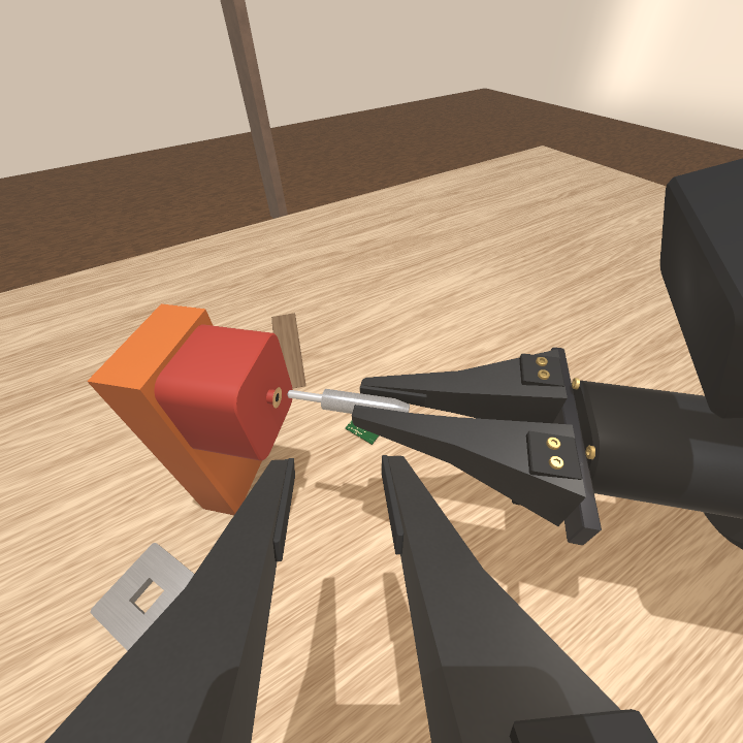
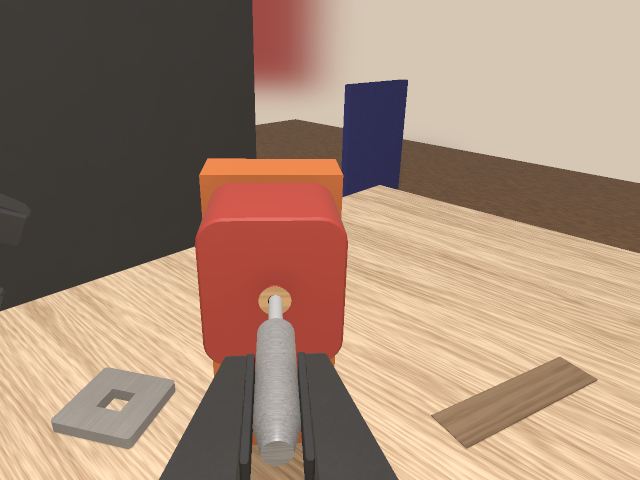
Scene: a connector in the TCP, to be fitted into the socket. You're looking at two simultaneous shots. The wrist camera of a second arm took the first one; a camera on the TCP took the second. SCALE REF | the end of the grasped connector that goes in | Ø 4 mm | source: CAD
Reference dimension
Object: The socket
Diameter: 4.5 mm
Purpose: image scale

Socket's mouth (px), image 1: (277, 397)
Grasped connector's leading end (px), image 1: (288, 393)
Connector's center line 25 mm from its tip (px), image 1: (338, 401)
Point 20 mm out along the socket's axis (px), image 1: (315, 403)
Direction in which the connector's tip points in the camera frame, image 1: [-0.98, -0.13, 0.16]
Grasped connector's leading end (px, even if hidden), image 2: (275, 299)
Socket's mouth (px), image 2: (274, 301)
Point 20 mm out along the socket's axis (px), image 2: (275, 337)
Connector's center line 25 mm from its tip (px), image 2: (276, 349)
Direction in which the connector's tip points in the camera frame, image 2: [-0.09, -0.39, 0.91]
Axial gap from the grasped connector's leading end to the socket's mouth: 7 mm
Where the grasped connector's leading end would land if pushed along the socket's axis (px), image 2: (275, 288)
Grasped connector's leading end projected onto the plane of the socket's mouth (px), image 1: (275, 391)
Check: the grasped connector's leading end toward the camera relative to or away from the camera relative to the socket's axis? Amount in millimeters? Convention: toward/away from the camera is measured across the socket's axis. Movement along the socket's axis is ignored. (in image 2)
Toward, 4 mm
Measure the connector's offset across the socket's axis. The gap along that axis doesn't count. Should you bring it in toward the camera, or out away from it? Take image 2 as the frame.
Out away from it
